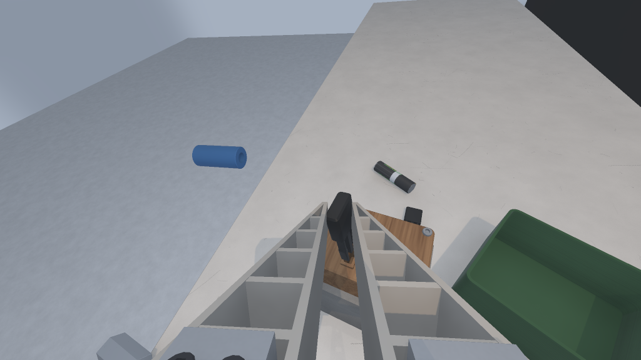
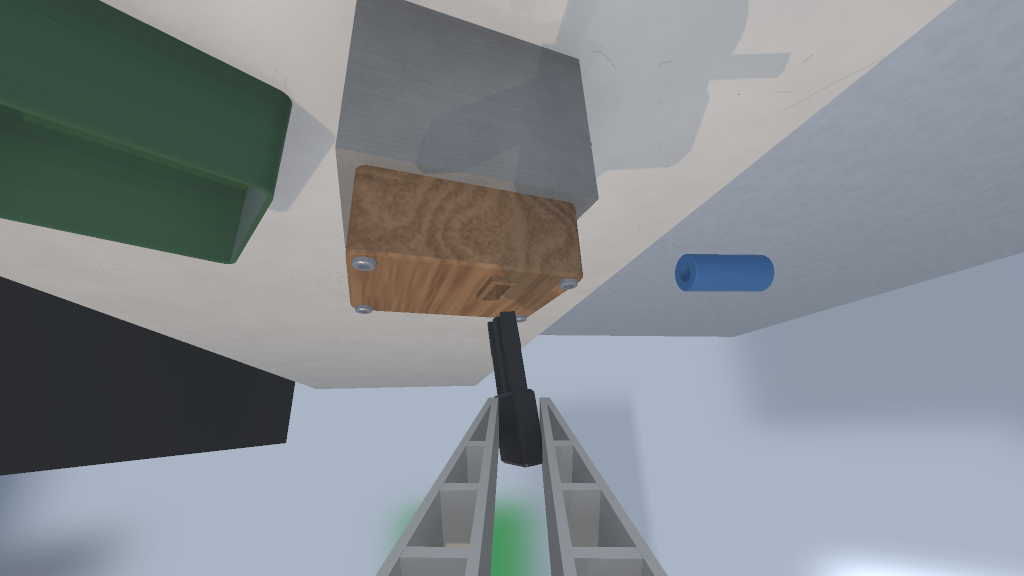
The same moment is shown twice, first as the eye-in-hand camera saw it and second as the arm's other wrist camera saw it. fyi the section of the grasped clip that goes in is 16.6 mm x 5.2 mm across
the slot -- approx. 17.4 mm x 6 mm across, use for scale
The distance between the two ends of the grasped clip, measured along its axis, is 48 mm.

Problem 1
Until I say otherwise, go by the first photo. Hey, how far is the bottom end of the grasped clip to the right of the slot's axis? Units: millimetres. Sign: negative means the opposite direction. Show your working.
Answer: Tip at (349, 250), slot at (351, 252)
Gap along the axis ≈ 10.6 mm
Pushed straight in, it lands at (349, 257)
Its miss has a component of 2.1 px to the left
Scale that way ≈ 1.41 px/mm
Offset = 2.1 / 1.41 = 1.5 mm
=> -1.5
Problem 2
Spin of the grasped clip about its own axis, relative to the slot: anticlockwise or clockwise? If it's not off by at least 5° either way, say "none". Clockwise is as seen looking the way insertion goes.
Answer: none
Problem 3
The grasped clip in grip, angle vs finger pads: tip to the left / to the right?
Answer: right
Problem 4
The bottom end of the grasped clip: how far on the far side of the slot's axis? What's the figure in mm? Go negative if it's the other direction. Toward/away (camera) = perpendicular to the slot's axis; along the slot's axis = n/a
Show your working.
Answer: The first photo: tip at (349, 250), slot at (351, 252)
The second photo: tip at (500, 317), slot at (495, 293)
Let g be the gap along the axis, d the offset away from the first photo's camera, and s the offset to the right in the first photo
s ≈ -1.5 mm
In the first photo it looks 1.0 mm out along the axis: 0.44 g + 0.9 d + 0.01 s = 1.0
In the second photo it looks 8.6 mm out along the axis: 0.94 g + 0.33 d + 0.01 s = 8.6
Solving: g = 10.6 mm, d = -4.0 mm
=> -4.0
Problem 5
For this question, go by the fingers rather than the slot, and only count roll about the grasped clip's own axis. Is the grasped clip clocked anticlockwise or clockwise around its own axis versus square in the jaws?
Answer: clockwise
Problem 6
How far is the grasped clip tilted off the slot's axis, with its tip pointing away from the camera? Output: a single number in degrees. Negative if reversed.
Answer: -3
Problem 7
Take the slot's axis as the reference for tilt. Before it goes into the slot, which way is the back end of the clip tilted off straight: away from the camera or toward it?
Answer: The back end is tilted 3° away from the camera.
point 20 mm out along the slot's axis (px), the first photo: (351, 238)
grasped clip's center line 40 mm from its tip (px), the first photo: (340, 214)
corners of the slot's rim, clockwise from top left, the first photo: (351, 240), (359, 243), (351, 264), (343, 261)
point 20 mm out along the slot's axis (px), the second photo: (497, 345)
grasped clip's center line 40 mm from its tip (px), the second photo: (518, 435)
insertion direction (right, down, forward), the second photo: [-0.04, -0.94, 0.34]
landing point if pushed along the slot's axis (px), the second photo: (499, 289)
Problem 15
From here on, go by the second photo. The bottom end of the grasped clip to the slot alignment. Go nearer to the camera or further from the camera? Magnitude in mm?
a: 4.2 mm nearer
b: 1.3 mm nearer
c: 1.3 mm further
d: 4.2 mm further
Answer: d
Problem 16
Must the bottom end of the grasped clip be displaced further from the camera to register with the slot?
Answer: yes
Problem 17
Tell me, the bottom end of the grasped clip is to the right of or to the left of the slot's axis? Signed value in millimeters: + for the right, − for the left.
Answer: 1.4
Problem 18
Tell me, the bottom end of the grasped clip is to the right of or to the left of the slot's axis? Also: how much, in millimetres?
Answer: right, 1.4 mm
